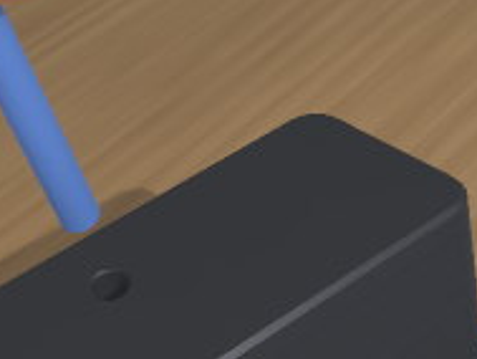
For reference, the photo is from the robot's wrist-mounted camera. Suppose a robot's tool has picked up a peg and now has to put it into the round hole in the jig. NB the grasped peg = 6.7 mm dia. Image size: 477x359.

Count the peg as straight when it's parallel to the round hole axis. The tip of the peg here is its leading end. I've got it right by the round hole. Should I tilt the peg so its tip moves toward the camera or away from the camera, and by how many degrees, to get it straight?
Tip toward the camera, 9°
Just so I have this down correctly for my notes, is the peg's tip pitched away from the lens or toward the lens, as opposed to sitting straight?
Away
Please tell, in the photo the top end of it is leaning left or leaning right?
left
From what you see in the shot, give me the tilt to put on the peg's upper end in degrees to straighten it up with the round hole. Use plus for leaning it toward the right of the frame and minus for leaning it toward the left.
7°
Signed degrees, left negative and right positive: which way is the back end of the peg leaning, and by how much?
-7°
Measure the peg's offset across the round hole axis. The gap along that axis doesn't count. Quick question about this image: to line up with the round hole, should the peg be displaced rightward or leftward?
It should be displaced rightward.
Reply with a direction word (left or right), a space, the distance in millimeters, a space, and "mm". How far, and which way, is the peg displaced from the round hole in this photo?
left 1.3 mm
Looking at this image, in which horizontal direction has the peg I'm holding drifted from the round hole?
To the left.
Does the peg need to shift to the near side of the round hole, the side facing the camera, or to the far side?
near
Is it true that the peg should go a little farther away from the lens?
No
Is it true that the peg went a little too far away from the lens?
Yes
